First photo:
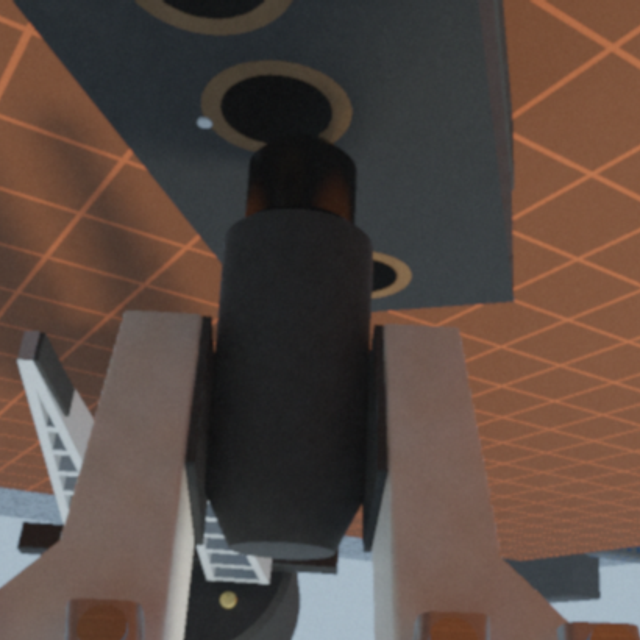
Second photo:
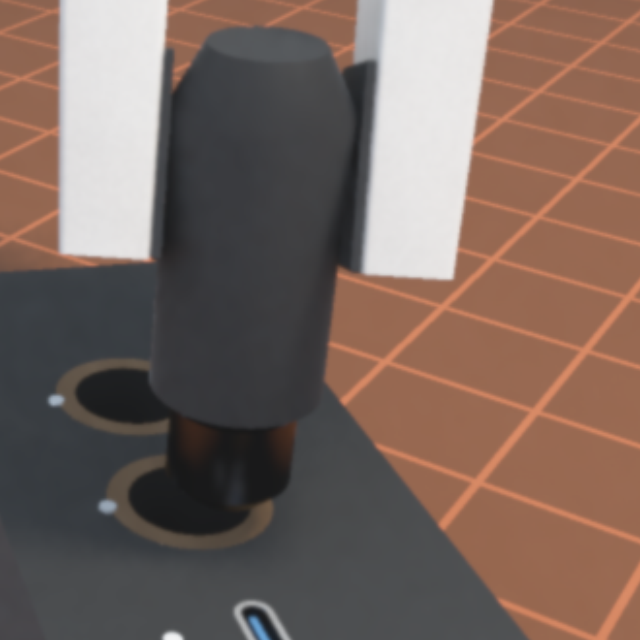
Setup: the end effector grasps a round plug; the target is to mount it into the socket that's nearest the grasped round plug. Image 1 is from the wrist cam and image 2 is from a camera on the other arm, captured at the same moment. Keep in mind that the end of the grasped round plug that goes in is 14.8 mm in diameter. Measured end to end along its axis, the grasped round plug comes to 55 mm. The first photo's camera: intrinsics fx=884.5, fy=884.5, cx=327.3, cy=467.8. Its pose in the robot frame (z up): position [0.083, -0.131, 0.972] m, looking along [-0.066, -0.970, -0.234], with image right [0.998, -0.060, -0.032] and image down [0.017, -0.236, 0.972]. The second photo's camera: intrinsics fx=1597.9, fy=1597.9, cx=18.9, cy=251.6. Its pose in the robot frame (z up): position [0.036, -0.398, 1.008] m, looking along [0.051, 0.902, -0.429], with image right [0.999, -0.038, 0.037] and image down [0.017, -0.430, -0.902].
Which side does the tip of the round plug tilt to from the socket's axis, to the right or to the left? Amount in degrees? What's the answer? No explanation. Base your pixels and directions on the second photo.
right, 1°

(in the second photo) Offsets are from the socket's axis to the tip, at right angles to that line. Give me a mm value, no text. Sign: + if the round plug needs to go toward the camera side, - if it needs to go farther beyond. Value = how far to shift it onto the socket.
-2.9

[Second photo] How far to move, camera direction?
2.9 mm away from the camera.

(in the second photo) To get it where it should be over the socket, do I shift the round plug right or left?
left

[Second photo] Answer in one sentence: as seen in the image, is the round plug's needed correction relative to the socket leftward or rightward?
Its needed correction is leftward.

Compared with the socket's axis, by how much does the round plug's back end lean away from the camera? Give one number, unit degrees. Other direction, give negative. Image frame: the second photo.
1

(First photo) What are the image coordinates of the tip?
[303, 156]

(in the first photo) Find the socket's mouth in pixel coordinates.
[276, 111]

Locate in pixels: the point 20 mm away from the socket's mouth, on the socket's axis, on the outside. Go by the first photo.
[269, 246]

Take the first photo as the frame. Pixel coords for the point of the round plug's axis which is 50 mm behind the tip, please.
[283, 512]

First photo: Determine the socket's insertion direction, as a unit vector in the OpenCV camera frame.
[0.03, -0.97, 0.23]

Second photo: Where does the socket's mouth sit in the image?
[189, 499]

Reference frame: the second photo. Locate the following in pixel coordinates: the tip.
[226, 486]

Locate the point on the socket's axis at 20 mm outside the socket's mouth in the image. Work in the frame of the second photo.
[203, 356]

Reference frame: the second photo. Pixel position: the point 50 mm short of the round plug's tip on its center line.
[263, 87]

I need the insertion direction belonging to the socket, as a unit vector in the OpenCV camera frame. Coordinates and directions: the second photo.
[-0.04, 0.90, 0.43]

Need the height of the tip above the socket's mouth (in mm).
4.5 mm

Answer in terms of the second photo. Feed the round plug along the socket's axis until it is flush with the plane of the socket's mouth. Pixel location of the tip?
[222, 517]

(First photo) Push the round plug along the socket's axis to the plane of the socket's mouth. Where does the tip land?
[305, 128]

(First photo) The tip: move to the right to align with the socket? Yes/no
no

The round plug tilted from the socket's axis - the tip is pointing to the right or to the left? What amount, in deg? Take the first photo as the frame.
right, 1°
